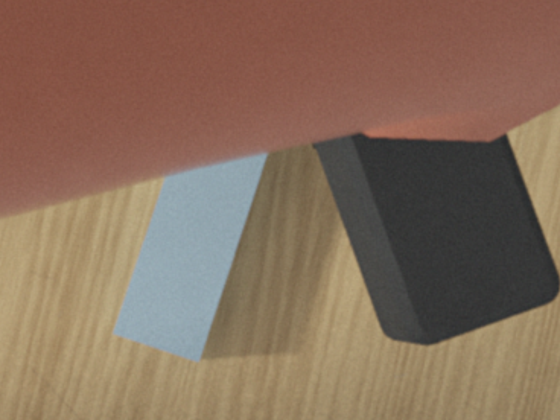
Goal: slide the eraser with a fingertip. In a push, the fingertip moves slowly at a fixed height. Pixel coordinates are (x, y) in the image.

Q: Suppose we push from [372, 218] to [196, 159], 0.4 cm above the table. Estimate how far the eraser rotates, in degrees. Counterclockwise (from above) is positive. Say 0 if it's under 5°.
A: 36

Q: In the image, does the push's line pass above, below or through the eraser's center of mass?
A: Above it

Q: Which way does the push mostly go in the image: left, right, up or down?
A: left
